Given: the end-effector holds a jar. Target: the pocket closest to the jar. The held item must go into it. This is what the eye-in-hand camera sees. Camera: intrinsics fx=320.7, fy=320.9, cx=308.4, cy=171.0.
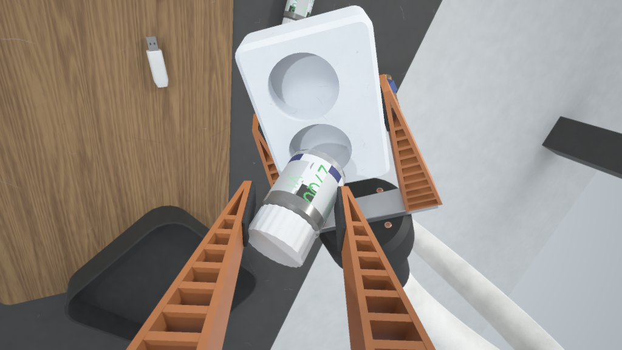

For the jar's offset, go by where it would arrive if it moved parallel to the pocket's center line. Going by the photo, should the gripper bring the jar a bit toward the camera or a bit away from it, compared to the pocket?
A bit toward the camera, 3 mm.
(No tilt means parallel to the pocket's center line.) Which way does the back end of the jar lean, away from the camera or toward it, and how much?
Away from the camera, 14 degrees.
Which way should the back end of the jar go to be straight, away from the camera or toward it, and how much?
Toward the camera, 14 degrees.
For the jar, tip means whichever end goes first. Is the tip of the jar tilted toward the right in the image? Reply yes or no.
yes
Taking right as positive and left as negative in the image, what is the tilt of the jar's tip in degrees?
26°
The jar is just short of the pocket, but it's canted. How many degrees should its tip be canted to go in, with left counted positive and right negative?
+26°
